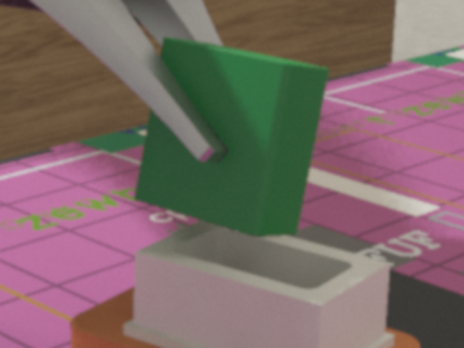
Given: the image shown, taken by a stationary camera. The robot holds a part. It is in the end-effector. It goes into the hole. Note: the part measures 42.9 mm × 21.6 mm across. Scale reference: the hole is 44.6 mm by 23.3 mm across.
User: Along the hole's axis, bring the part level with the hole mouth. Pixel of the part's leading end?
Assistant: (213, 238)

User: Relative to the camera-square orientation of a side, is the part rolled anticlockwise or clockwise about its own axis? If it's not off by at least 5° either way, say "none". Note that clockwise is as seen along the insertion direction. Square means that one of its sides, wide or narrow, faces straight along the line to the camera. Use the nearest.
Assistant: clockwise

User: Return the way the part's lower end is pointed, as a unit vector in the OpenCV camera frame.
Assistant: [-0.18, 0.97, 0.13]

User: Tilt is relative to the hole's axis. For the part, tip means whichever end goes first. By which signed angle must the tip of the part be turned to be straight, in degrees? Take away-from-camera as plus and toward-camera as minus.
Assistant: +11.3°

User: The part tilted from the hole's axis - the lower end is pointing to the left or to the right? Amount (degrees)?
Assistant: 8.6° left

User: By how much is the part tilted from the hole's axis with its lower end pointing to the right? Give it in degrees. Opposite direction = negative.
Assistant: -8.6

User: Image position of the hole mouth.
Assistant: (261, 257)

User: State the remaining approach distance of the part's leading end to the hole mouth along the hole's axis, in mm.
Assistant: 6.3 mm

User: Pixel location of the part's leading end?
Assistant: (214, 217)

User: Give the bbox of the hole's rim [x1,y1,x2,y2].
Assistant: [167, 226, 357, 291]

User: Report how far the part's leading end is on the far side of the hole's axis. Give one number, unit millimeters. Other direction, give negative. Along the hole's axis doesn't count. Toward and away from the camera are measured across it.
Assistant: 12.7

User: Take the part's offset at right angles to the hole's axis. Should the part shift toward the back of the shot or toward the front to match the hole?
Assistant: Toward the front

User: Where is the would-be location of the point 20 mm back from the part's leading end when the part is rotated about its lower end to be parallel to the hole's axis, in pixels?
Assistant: (216, 146)

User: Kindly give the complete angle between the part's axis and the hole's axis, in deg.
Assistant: 14.2
